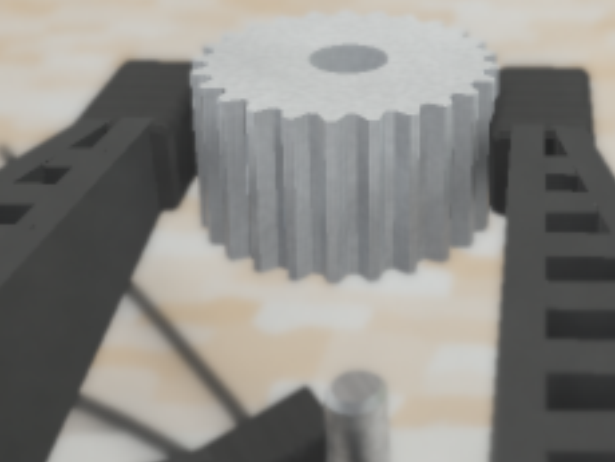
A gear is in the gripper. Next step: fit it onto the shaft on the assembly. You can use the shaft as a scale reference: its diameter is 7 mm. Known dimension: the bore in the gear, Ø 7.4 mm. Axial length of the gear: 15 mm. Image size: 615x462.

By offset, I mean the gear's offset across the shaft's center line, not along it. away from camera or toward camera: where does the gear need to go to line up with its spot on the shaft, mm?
away from camera, 1.8 mm
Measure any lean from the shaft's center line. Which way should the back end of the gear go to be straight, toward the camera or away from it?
Toward the camera, by 3°.
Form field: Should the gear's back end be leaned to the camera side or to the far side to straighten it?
The back end should be leaned 3° to the camera side.
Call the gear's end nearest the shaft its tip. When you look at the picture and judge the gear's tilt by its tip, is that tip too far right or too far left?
The tip is too far left.
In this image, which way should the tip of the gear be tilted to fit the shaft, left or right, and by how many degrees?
Right, 2 degrees
